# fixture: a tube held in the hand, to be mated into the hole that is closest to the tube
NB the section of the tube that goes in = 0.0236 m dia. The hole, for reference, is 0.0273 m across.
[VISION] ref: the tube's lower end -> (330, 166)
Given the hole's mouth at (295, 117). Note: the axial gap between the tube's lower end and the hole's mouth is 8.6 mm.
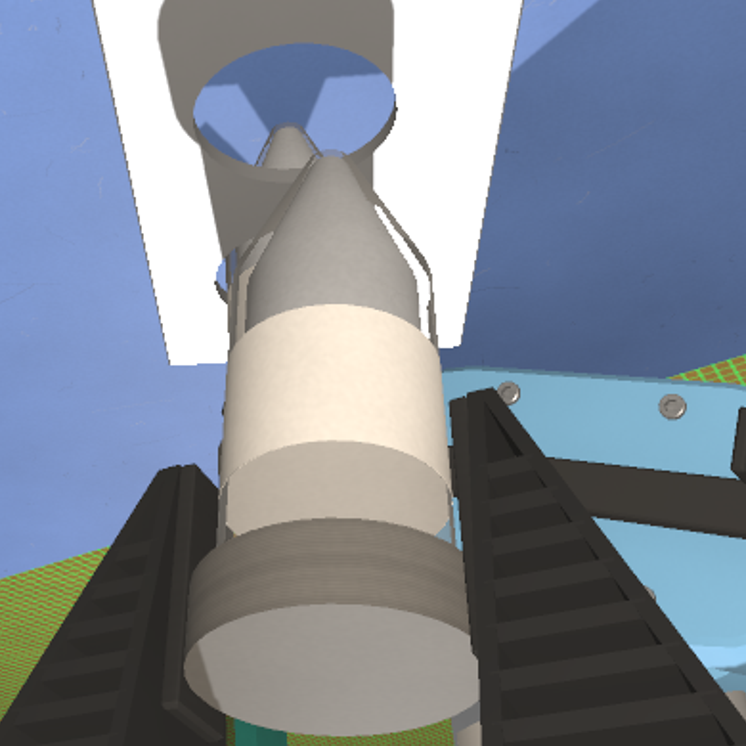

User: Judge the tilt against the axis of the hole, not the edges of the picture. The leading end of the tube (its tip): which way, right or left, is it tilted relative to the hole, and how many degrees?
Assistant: Right, 4°
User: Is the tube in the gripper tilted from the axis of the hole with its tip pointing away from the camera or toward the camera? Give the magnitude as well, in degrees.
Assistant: 8 degrees away
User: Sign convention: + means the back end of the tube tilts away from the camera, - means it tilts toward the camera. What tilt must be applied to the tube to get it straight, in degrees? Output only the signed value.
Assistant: +8
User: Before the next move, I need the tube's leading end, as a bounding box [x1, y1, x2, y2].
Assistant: [307, 149, 352, 183]
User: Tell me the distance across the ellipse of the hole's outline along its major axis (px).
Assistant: 205
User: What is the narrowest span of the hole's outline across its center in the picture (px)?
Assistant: 138
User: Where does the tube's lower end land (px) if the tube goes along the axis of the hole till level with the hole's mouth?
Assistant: (324, 116)
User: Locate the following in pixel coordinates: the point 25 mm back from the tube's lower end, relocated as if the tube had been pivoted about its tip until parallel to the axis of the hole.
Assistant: (347, 330)
